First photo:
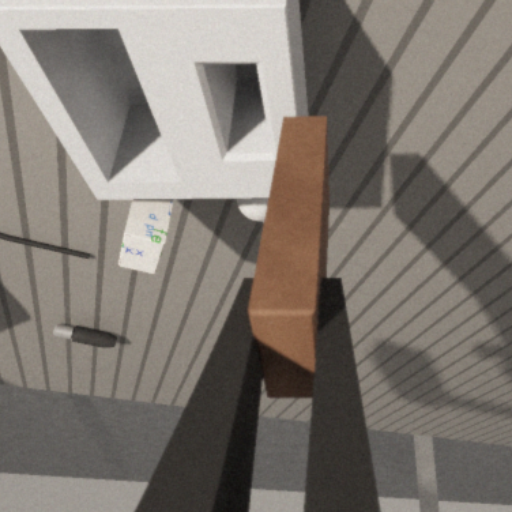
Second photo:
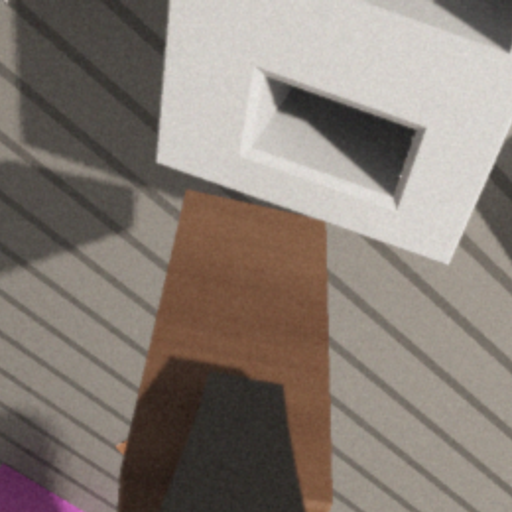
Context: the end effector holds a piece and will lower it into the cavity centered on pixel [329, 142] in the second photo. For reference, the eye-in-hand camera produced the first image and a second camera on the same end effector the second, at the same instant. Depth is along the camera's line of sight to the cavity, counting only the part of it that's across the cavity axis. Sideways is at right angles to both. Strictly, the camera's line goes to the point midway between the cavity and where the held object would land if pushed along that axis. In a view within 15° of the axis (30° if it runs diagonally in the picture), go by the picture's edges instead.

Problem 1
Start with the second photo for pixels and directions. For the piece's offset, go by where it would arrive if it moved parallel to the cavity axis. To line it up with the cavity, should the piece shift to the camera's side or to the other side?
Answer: the camera's side
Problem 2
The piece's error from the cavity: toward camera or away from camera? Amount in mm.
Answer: Away from camera, 24.9 mm.
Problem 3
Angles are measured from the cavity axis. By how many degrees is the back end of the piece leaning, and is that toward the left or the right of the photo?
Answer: 12°, toward the right.
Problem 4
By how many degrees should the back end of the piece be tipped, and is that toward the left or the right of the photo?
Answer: 12°, toward the left.
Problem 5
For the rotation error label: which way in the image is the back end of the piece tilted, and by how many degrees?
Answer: Right, 12°
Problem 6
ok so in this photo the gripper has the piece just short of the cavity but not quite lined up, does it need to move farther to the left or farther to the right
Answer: farther to the right
